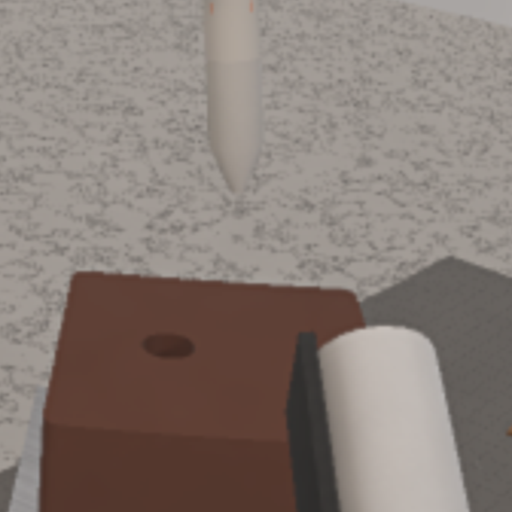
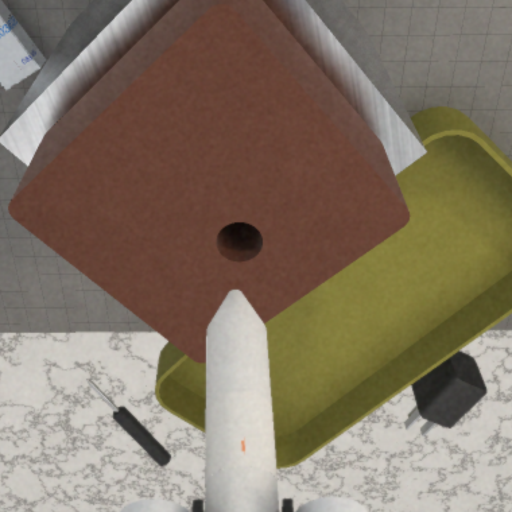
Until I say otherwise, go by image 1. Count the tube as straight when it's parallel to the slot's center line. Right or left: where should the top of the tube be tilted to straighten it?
right

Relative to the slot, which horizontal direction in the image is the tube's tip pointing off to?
Right

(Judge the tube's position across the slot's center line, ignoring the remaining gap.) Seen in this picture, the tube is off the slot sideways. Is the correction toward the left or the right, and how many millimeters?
Toward the left, 12 mm

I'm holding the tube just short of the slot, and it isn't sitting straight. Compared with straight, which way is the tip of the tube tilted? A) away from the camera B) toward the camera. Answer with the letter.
B

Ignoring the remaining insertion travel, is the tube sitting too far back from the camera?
No.
